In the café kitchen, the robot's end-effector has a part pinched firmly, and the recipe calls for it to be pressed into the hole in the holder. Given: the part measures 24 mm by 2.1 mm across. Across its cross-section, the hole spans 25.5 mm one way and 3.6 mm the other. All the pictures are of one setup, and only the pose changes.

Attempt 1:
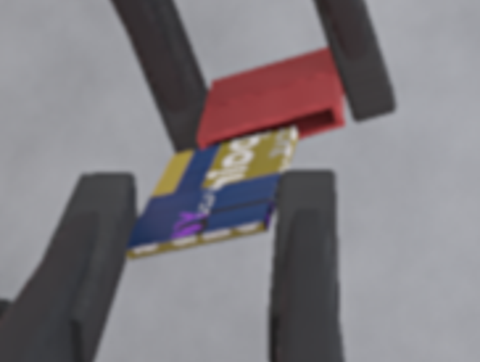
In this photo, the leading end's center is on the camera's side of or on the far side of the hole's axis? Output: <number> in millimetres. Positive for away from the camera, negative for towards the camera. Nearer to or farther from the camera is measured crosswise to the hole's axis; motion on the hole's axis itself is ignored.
-0.6

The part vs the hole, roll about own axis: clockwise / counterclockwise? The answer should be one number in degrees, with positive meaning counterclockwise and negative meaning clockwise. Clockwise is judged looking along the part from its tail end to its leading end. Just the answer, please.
0
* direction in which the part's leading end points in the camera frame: [0.12, -0.27, 0.95]
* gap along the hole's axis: 8.8 mm

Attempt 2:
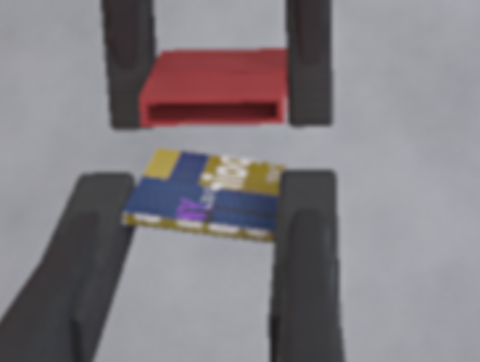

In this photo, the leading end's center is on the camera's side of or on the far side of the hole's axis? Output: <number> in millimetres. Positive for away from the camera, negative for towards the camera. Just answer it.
+4.1

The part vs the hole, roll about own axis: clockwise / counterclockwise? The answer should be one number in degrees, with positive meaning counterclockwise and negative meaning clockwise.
-8
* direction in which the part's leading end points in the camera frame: [0.02, -0.11, 0.99]
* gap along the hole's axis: 12.4 mm

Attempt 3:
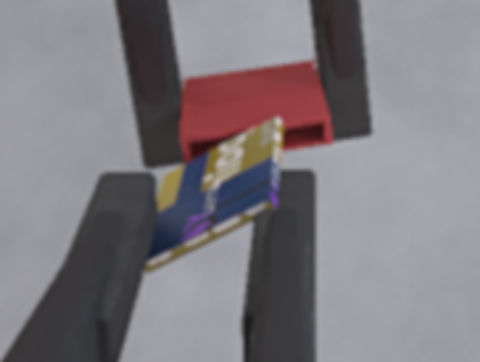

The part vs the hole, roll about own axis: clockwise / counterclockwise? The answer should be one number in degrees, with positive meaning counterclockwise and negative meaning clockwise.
+22
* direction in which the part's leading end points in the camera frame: [-0.01, -0.23, 0.97]
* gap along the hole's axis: 3.0 mm

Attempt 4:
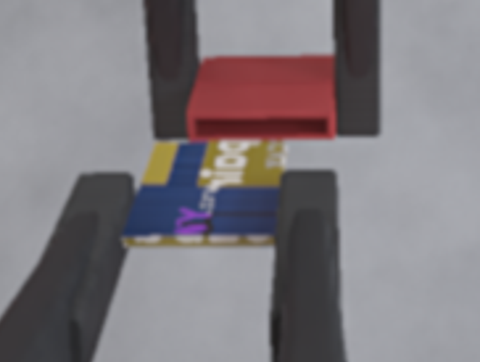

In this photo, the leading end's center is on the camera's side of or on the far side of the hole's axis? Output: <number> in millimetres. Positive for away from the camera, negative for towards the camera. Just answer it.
+1.9

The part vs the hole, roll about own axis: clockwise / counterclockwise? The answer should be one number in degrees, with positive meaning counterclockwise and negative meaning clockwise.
0
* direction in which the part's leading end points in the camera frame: [0.01, -0.27, 0.96]
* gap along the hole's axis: 6.9 mm

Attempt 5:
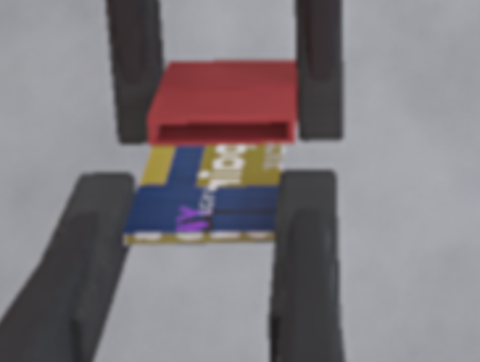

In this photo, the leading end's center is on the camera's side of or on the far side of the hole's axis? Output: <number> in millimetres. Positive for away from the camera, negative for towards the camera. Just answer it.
0.0

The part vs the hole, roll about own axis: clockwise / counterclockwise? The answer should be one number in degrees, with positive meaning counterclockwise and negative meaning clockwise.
0
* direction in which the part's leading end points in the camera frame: [-0.01, -0.23, 0.97]
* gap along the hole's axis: 8.2 mm

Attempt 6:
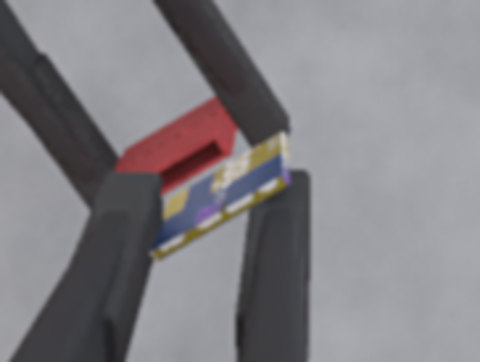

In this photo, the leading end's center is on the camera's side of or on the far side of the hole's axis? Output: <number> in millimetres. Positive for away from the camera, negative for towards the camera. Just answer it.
-13.3

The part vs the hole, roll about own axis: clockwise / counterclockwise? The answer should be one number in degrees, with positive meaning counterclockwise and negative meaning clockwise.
-1
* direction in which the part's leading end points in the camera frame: [-0.04, -0.02, 1.00]
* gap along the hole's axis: 22.4 mm

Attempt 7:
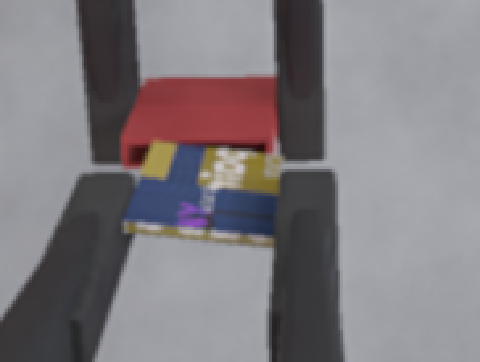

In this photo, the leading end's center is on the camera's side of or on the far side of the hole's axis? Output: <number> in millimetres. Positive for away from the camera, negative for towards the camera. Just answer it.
-0.9

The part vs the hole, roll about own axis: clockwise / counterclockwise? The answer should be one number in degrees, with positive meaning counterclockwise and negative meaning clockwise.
-8
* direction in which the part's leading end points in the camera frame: [-0.01, -0.19, 0.98]
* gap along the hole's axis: 0.2 mm

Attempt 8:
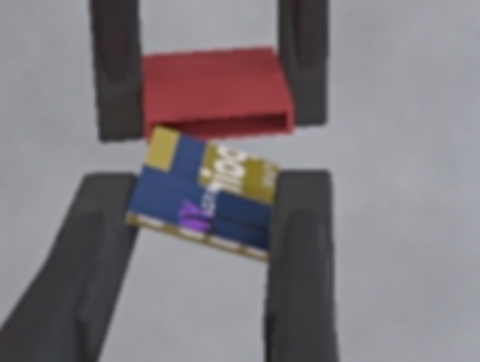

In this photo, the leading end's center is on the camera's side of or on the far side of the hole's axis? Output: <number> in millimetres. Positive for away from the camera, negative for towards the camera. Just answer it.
+1.6

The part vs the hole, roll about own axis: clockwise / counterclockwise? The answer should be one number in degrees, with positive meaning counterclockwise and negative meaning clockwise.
-19
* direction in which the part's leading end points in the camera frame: [-0.01, -0.23, 0.97]
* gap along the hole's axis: 6.1 mm
